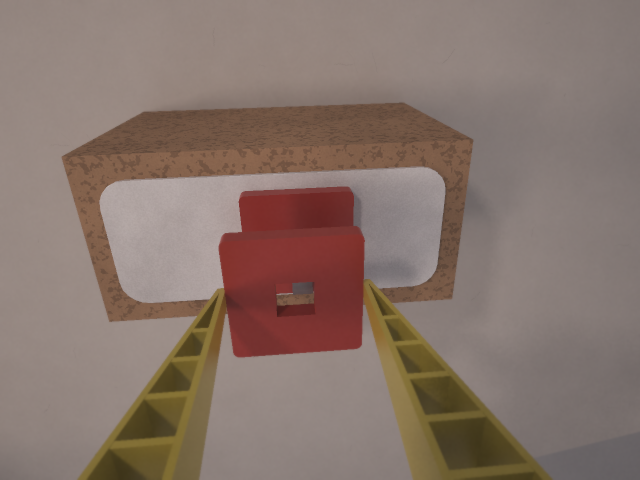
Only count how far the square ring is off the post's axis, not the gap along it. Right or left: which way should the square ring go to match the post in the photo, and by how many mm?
Right, 2.9 mm
